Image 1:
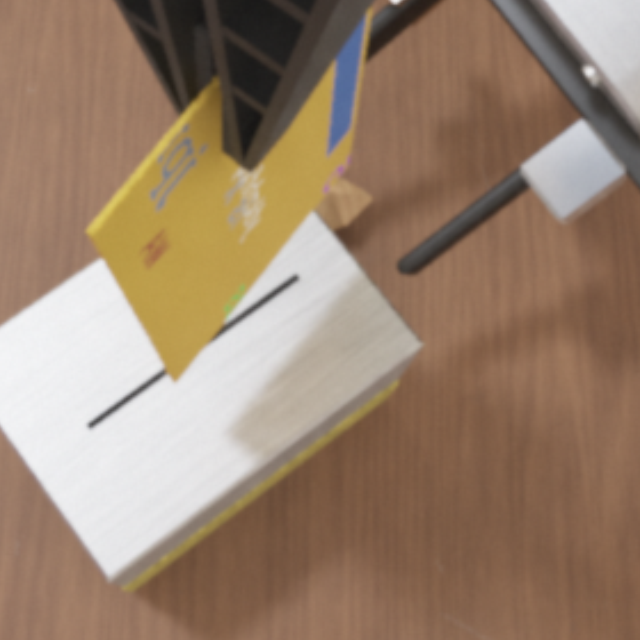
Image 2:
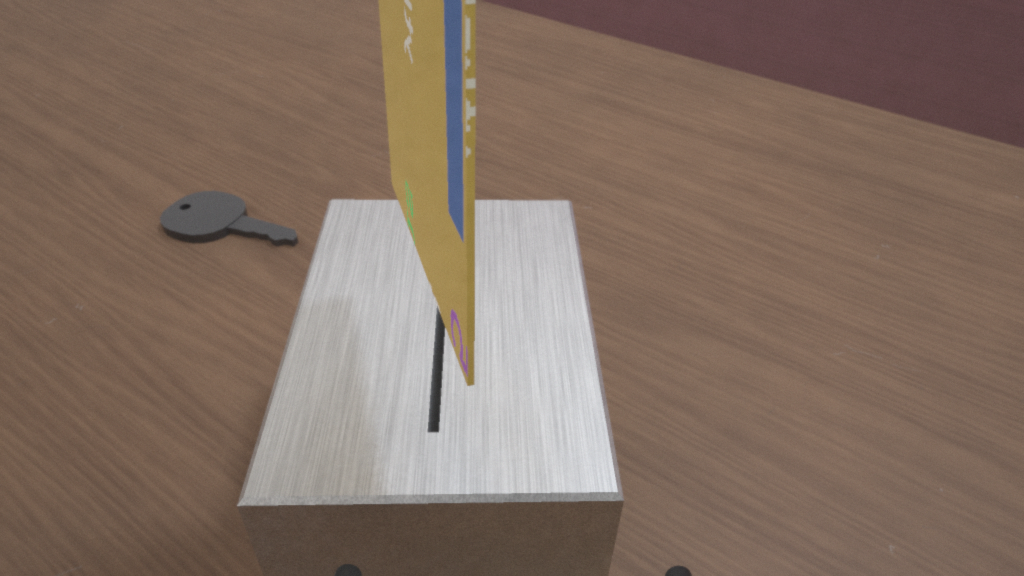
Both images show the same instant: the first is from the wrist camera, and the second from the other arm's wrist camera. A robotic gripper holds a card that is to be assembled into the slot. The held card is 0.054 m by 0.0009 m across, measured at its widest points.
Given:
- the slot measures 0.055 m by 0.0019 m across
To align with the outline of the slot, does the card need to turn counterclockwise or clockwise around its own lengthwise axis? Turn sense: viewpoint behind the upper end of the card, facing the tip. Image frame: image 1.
clockwise
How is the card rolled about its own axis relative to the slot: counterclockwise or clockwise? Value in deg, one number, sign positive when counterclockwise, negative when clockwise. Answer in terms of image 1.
+15
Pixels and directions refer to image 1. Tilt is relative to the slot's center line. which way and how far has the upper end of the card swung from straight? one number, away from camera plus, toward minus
-2°
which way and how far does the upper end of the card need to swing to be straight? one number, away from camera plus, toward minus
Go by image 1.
+2°
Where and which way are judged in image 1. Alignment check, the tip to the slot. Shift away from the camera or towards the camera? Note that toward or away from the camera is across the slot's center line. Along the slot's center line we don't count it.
towards
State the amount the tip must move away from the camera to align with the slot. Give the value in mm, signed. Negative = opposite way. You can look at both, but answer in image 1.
-9.2
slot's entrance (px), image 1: [195, 349]
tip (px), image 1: [262, 271]
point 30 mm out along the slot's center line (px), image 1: [191, 309]
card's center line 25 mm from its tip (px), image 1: [258, 228]
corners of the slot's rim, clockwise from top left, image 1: [86, 422], [294, 273], [299, 280], [92, 429]
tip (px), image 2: [425, 266]
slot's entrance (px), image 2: [440, 317]
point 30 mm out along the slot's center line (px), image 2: [433, 180]
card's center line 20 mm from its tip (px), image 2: [419, 142]
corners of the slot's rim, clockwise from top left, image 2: [442, 235], [450, 235], [439, 429], [427, 430]
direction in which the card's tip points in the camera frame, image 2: [-0.03, 0.81, 0.58]
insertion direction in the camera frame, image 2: [-0.02, 0.77, 0.64]
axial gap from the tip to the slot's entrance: 24.8 mm
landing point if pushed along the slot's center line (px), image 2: [432, 380]
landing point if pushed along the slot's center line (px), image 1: [258, 308]
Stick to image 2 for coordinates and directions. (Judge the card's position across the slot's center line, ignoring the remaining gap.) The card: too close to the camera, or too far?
Too close
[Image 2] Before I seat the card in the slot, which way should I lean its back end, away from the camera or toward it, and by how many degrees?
Toward the camera, by 4 degrees.
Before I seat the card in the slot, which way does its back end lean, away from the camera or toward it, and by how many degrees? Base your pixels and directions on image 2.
Away from the camera, by 4 degrees.
